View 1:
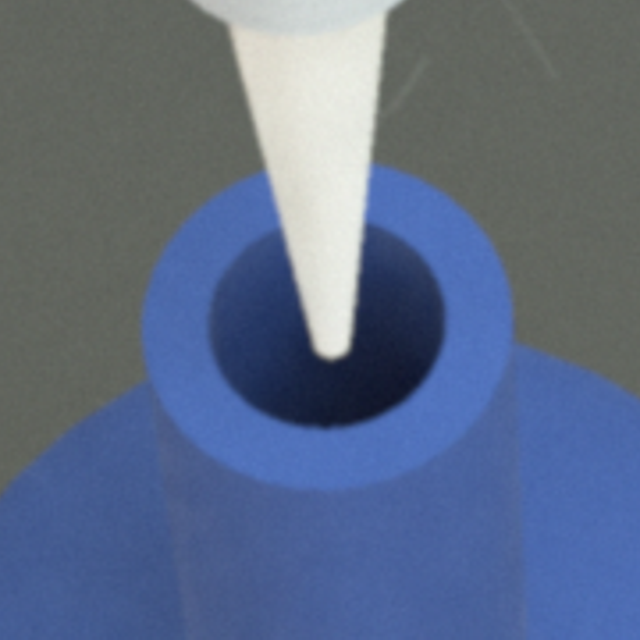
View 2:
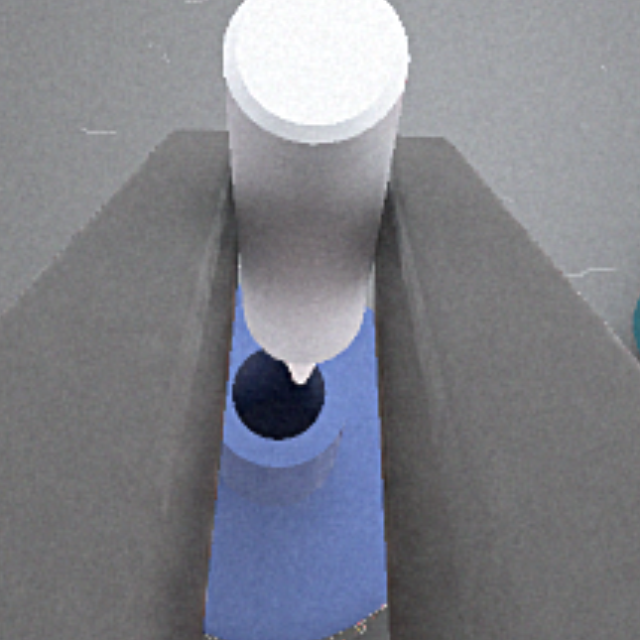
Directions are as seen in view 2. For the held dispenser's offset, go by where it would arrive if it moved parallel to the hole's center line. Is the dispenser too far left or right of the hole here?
right
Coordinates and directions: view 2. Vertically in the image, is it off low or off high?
High
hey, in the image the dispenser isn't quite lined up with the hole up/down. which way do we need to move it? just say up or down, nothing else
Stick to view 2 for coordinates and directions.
down
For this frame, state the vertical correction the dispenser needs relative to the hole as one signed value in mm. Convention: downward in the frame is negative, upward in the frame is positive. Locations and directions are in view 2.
-1.3 mm
